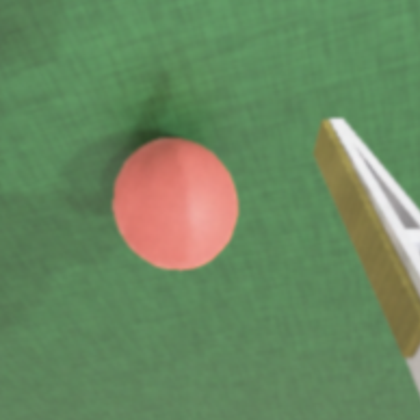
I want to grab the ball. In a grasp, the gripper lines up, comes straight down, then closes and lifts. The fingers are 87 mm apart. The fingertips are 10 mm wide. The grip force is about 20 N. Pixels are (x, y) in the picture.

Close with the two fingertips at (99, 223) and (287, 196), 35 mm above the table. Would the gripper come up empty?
No.
